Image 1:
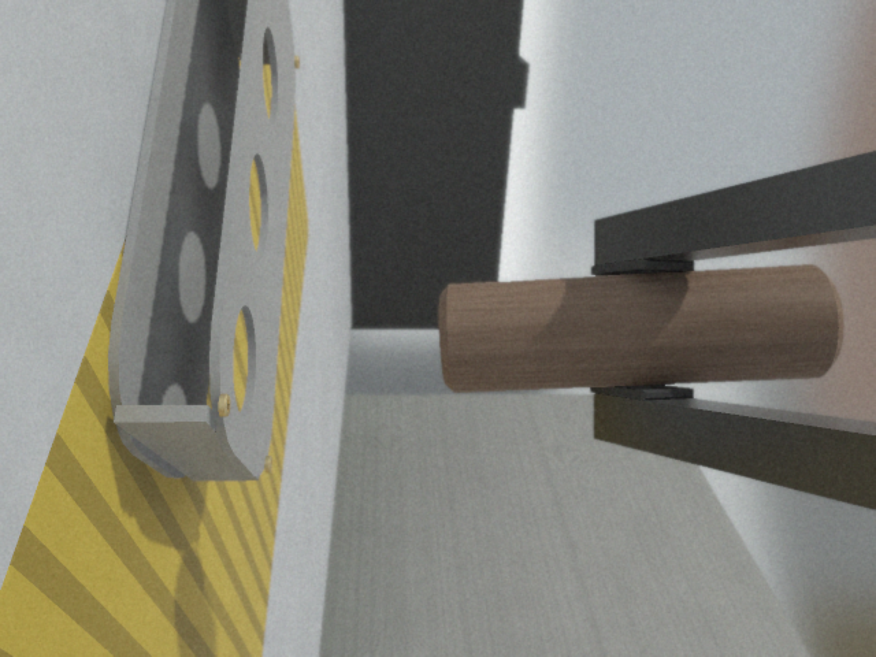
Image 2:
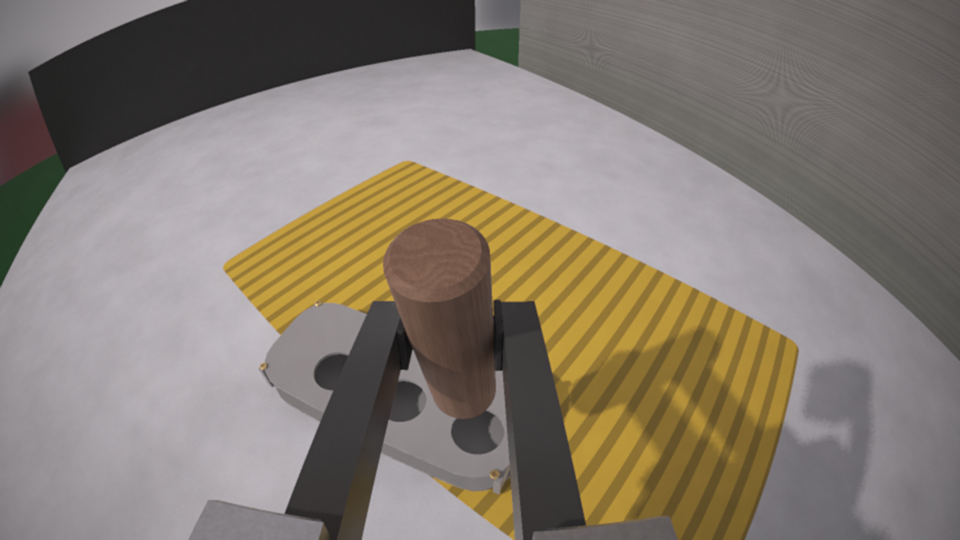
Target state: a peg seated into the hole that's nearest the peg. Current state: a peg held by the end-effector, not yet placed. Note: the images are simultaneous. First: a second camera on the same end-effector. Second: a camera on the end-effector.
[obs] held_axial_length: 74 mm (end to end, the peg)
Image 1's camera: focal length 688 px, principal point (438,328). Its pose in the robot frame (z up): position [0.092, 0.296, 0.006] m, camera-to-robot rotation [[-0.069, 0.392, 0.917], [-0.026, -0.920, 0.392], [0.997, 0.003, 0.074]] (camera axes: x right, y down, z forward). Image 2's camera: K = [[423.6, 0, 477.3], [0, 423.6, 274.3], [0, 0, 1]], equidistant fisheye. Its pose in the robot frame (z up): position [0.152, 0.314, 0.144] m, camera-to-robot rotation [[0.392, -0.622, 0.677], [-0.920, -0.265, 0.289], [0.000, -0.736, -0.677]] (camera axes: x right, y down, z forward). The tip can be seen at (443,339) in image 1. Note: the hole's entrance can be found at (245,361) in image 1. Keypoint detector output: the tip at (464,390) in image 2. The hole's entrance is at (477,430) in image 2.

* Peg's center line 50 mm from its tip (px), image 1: (695,326)
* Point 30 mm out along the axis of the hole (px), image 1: (390,361)
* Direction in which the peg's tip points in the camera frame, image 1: [-0.99, 0.05, 0.10]
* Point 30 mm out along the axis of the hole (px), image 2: (477,395)
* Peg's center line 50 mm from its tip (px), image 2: (447,314)
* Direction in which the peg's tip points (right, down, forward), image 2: [0.05, 0.61, 0.79]
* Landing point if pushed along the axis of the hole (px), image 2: (466,439)
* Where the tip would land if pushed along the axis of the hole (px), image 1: (240,338)

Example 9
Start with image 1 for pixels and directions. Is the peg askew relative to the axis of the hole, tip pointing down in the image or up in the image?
Down

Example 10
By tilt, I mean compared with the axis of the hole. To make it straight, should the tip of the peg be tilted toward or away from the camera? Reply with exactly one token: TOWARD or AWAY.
TOWARD

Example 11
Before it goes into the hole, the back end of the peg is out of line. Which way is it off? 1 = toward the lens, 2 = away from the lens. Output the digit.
1

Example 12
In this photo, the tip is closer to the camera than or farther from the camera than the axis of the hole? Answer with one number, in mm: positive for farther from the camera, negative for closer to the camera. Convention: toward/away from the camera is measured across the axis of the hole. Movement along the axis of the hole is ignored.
-4.7

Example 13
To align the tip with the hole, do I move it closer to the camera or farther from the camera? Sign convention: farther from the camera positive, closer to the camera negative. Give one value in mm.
4.7

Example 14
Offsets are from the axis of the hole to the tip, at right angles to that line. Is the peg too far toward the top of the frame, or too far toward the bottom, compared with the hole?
Too far toward the top
